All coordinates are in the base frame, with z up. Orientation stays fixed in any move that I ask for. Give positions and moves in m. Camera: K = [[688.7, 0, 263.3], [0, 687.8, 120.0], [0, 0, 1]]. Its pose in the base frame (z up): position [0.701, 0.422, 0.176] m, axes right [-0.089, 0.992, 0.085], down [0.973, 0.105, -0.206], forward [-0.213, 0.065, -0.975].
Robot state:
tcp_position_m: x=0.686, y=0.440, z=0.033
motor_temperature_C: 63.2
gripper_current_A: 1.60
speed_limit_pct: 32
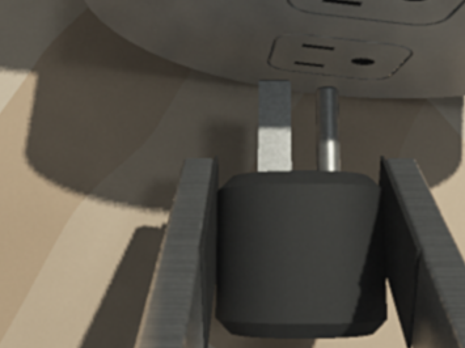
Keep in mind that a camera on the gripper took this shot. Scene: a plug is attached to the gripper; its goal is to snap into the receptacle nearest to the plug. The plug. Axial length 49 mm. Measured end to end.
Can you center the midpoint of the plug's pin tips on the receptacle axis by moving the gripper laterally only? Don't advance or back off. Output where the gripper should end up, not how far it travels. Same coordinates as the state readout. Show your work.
Now at x=0.686, y=0.440, z=0.033
Move by x=0.000, y=0.009, z=-0.006
x: 0.686 + 0.000 = 0.686
y: 0.440 + 0.009 = 0.449
z: 0.033 - 0.006 = 0.027
Final answer: x=0.686, y=0.449, z=0.027
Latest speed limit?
32%
